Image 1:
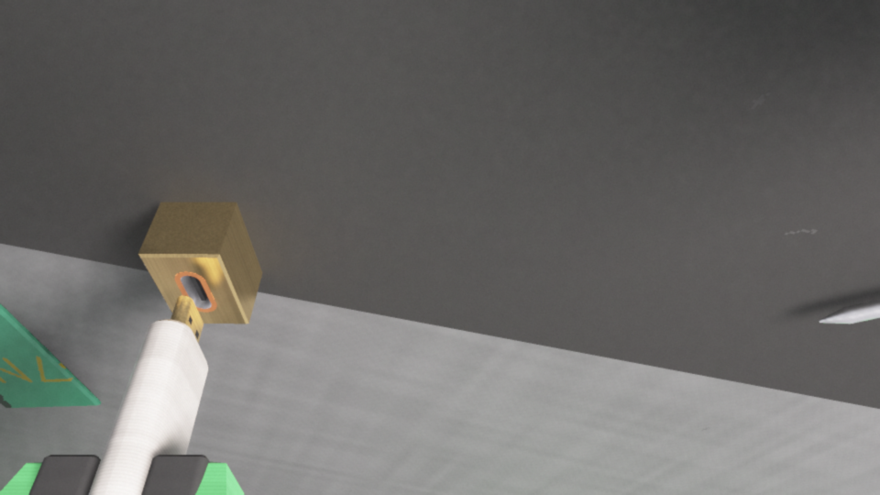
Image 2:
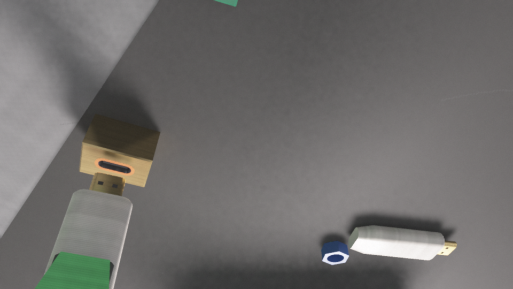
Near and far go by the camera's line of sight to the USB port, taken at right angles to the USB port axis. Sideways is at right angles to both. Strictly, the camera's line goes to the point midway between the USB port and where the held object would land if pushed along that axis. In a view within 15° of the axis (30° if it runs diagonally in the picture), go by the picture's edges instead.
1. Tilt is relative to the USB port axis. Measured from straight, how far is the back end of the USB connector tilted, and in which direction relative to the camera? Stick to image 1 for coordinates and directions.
4°, toward the camera
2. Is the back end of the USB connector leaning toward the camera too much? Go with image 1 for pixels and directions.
Yes
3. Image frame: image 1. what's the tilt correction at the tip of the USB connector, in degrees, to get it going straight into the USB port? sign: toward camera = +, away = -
+4°
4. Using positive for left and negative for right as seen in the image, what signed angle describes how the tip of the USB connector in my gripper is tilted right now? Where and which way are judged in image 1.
2°
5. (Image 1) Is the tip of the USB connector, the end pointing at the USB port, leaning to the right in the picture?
No
